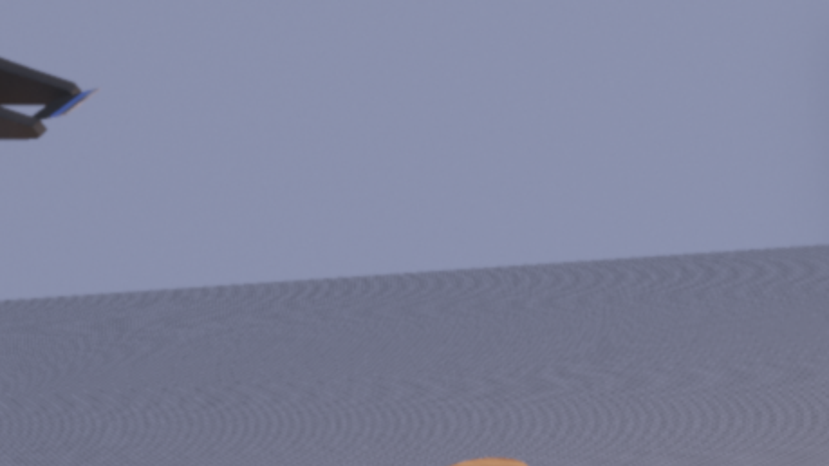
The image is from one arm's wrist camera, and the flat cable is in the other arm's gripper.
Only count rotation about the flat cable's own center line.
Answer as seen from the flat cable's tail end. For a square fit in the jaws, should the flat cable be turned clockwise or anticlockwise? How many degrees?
Clockwise, 4.9 deg

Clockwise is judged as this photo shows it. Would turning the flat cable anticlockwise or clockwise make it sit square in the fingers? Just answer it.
Anticlockwise
